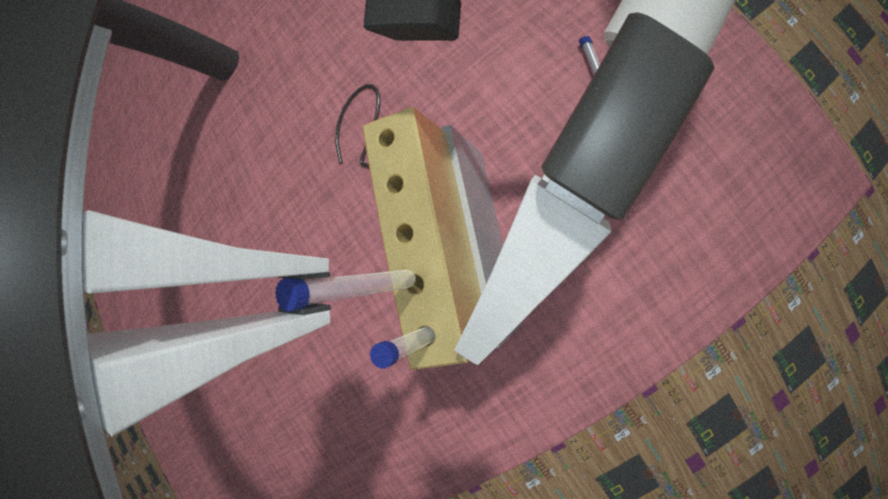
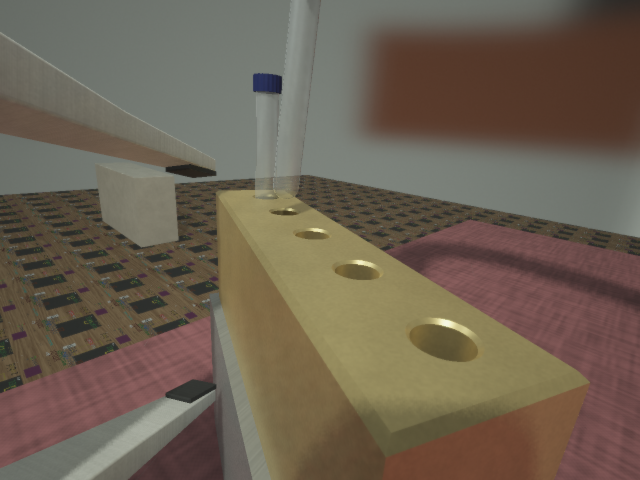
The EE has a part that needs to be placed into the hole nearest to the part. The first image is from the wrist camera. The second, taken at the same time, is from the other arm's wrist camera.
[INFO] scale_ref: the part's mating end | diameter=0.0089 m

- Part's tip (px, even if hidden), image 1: (410, 278)
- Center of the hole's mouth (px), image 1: (414, 284)
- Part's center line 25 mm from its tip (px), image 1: (384, 281)
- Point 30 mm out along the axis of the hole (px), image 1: (387, 288)
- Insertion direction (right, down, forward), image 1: [0.33, 0.02, 0.94]
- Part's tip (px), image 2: (284, 198)
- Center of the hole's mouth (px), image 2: (284, 211)
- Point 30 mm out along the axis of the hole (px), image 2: (287, 125)
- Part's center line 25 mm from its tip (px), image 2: (292, 124)
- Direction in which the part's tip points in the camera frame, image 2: [-0.14, 0.95, 0.27]
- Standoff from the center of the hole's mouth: 0.5 cm
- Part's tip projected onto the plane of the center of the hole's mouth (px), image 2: (284, 214)
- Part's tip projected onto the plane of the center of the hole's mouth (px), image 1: (415, 277)
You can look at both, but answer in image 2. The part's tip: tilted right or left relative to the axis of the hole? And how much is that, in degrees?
4.3° left
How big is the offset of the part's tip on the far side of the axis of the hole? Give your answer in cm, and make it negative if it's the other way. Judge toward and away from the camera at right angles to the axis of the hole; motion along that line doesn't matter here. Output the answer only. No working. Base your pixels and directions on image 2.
-0.4
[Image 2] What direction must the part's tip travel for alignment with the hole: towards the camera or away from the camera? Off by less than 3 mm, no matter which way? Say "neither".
Away
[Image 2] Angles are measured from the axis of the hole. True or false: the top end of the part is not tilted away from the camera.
False
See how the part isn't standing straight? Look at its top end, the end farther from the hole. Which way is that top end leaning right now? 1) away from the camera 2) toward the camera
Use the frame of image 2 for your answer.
1
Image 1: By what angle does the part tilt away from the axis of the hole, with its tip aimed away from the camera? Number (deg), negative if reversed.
-4.5
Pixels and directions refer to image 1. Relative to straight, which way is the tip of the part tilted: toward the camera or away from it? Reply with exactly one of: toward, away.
toward
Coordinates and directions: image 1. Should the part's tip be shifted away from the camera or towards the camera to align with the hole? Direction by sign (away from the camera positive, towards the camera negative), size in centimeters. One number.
0.1
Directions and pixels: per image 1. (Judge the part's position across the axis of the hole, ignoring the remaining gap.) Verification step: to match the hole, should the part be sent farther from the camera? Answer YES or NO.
YES
